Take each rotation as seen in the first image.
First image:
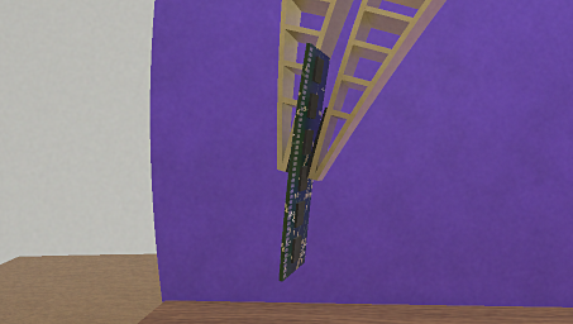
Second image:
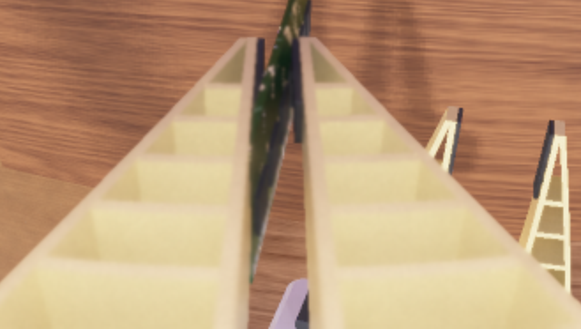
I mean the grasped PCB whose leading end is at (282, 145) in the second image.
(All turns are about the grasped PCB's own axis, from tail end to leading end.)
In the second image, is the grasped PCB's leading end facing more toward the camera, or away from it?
Away
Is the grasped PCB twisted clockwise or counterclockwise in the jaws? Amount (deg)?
Counterclockwise, 9°
